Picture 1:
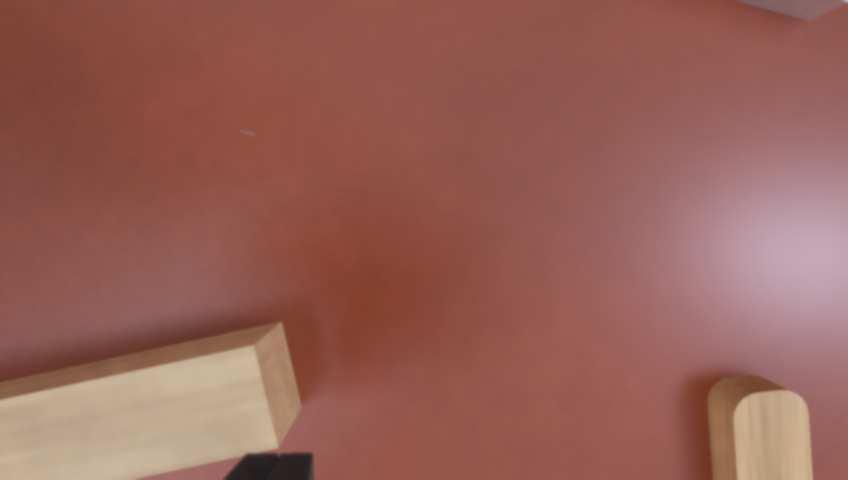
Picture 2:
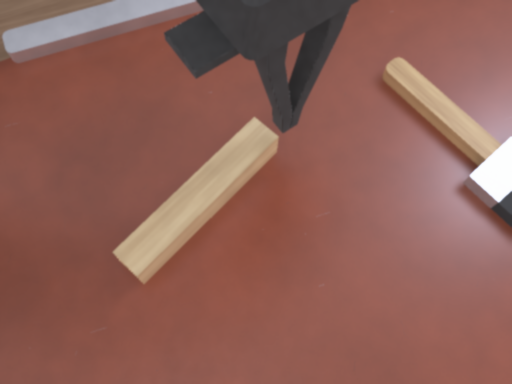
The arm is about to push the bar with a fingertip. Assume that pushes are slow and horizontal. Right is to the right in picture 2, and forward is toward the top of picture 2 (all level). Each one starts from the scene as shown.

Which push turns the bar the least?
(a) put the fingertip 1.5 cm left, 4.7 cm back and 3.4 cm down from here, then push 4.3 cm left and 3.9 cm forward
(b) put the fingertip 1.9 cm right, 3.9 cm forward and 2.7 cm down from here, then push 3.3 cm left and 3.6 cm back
(b)

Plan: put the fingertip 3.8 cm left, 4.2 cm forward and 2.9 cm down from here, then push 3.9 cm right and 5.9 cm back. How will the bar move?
It slides, and turns clockwise by about 25° (seen from above).

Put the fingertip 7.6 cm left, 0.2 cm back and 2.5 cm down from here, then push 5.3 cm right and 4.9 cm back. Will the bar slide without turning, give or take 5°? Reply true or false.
false

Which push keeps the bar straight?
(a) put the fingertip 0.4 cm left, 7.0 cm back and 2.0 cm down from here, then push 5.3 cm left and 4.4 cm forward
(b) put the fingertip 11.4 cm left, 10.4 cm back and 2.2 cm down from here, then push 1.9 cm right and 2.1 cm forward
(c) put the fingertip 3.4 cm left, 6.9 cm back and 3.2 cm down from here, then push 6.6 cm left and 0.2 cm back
(b)

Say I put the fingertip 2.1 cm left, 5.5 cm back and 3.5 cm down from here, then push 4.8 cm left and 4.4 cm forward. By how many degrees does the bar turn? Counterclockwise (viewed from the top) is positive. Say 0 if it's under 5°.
39

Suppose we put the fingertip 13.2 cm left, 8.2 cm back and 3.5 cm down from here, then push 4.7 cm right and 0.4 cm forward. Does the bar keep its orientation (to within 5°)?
No
